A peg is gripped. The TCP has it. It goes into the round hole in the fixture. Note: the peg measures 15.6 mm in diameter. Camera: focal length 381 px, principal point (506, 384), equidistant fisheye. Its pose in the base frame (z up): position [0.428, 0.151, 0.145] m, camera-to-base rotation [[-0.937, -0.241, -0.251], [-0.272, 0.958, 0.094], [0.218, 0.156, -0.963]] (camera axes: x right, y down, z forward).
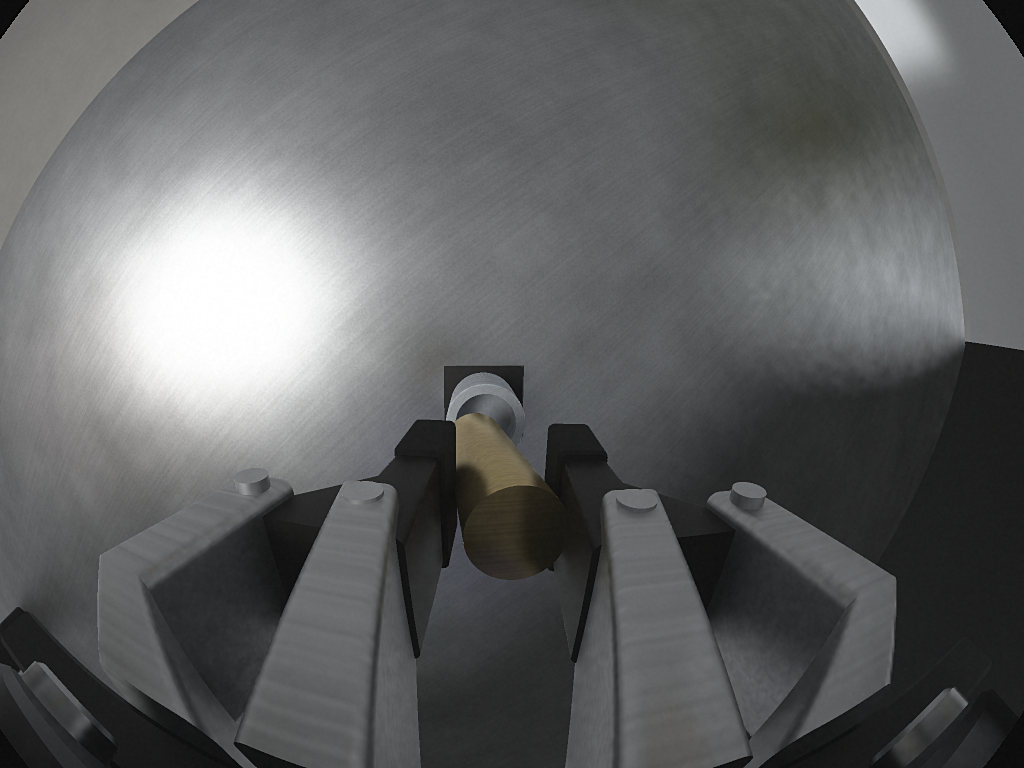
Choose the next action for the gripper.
Swing the peg's rear end 5.9° to the left and 2.5° further from the camera, pivoting on its tip. Move the peg 3.5 mm to the right and 1.9 mm nearer to the camera. Then push it straight in.
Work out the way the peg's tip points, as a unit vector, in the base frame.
[-0.04, 0.04, -1.00]
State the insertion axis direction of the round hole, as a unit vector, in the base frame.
[-0.13, -0.03, -0.99]
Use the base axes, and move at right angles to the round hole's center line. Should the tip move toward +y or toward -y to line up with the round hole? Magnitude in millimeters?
-y, 3.0 mm
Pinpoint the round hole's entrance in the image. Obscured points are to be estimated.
(485, 423)
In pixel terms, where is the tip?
(475, 440)
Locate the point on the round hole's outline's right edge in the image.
(516, 421)
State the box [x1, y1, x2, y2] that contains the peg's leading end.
[447, 413, 502, 467]
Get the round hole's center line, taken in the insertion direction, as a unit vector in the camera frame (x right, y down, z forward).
[-0.09, -0.16, 0.98]
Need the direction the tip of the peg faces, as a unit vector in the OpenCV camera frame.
[-0.19, -0.11, 0.98]
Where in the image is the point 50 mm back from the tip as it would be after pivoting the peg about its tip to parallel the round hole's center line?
(479, 536)
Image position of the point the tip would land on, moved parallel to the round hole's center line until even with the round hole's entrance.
(474, 430)
